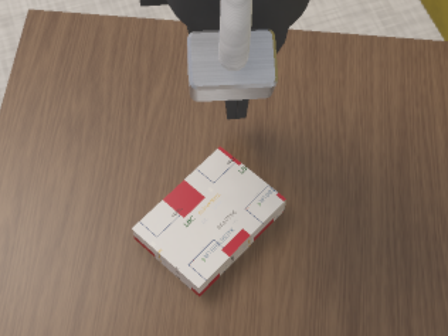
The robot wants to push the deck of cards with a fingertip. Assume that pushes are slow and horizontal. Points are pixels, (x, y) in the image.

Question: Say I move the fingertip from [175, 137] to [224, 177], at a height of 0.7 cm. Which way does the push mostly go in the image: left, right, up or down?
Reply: right

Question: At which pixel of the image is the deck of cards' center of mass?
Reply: [210, 219]

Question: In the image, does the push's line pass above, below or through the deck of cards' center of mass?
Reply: Above it

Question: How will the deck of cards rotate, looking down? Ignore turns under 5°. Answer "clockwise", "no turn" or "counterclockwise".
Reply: clockwise
